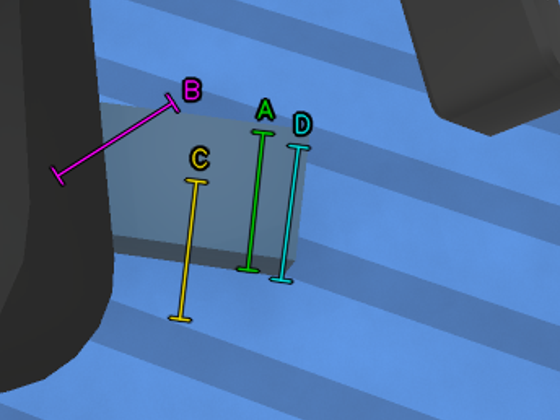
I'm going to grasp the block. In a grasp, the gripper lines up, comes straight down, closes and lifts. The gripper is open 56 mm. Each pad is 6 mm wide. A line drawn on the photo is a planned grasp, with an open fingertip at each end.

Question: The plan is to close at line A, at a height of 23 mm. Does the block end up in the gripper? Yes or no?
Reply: Yes
